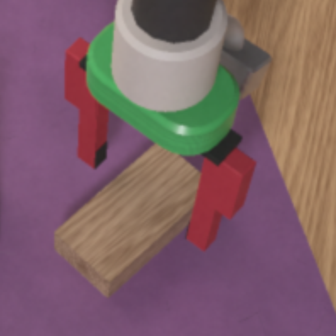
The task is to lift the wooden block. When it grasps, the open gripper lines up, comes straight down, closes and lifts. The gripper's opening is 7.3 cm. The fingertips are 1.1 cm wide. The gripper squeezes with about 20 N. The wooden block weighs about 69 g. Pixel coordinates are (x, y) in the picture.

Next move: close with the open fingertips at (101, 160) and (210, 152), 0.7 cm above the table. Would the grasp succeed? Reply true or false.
false
